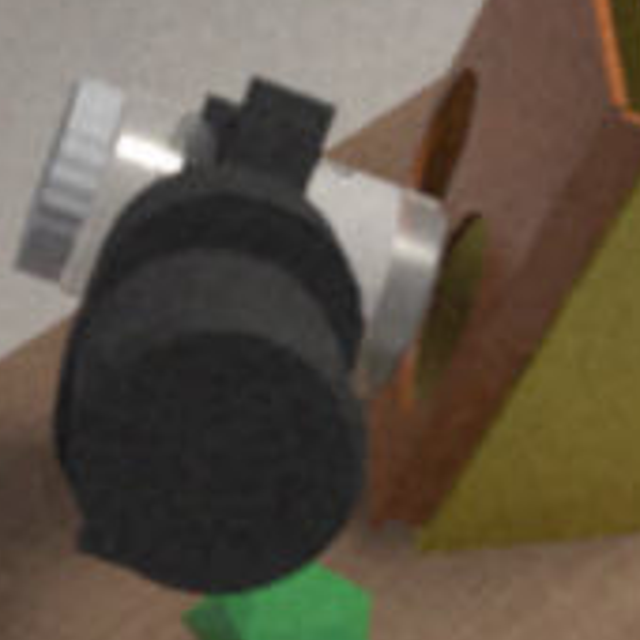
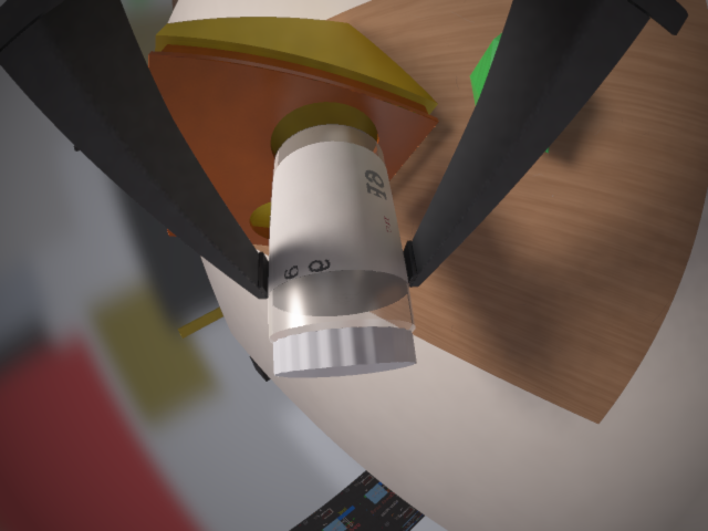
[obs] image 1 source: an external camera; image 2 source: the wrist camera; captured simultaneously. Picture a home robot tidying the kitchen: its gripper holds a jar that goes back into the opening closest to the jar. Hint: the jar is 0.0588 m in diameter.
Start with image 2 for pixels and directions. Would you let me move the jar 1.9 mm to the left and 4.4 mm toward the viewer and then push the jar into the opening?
Yes. It's already straight, so go ahead.
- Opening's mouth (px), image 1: (442, 309)
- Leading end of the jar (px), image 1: (404, 300)
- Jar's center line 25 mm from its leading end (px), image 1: (322, 271)
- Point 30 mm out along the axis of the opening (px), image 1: (343, 274)
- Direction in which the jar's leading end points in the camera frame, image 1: [0.93, 0.32, 0.19]
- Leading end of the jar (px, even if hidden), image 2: (329, 163)
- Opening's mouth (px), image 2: (324, 145)
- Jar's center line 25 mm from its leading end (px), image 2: (331, 200)
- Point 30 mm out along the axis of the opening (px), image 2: (327, 186)
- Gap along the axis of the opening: 10.1 mm
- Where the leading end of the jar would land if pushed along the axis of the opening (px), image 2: (328, 151)
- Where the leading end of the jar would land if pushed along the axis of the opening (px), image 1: (436, 312)
